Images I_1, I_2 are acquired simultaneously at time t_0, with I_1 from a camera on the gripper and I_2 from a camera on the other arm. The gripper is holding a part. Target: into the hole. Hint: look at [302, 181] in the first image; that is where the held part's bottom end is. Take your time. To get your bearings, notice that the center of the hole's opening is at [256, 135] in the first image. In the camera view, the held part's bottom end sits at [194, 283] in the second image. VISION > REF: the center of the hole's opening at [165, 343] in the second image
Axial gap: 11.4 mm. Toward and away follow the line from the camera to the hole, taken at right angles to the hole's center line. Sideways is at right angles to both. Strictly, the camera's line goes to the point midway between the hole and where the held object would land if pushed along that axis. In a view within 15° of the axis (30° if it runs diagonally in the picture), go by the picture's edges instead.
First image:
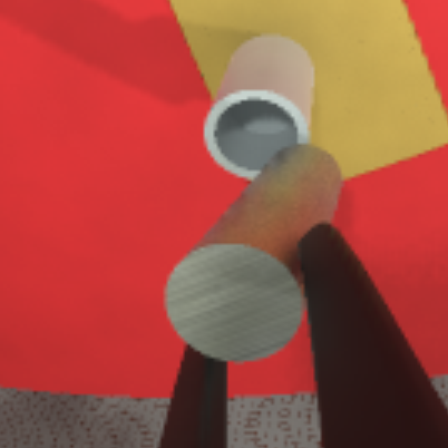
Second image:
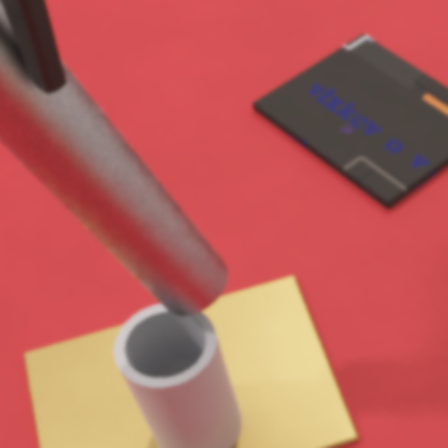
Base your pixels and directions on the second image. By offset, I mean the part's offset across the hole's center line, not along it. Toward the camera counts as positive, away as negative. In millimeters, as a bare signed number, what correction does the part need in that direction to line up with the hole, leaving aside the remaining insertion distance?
9
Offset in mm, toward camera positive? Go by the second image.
-9 mm
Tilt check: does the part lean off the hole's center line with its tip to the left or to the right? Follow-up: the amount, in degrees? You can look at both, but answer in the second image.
Right, 17°
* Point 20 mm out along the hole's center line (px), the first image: [248, 166]
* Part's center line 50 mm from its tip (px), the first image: [276, 227]
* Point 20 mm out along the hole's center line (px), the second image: [149, 303]
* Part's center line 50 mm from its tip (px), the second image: [97, 175]
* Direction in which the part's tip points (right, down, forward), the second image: [0.31, 0.44, 0.84]
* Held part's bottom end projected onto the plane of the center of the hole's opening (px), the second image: [201, 306]
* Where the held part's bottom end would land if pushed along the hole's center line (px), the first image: [304, 163]
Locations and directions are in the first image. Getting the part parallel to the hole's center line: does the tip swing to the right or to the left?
Left
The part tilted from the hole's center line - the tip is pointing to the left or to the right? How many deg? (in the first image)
Right, 6°
